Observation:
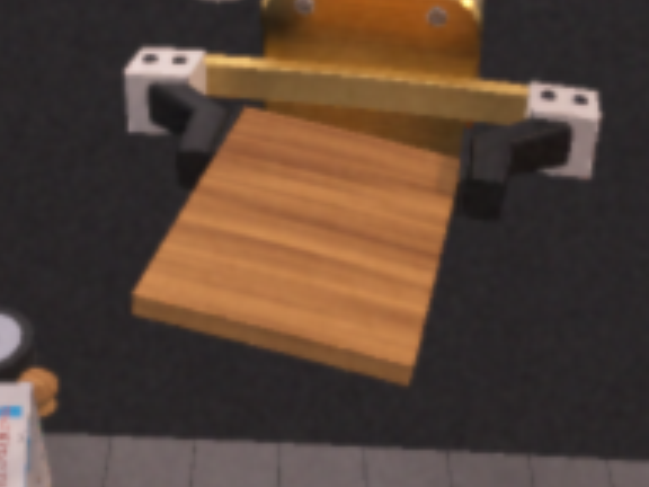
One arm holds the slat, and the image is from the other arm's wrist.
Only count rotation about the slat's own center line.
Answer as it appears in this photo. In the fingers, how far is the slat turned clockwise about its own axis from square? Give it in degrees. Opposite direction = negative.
7

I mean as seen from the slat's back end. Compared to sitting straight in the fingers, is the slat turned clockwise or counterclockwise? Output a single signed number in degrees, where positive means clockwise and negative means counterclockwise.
-7

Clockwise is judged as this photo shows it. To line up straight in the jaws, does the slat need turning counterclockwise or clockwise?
Counterclockwise
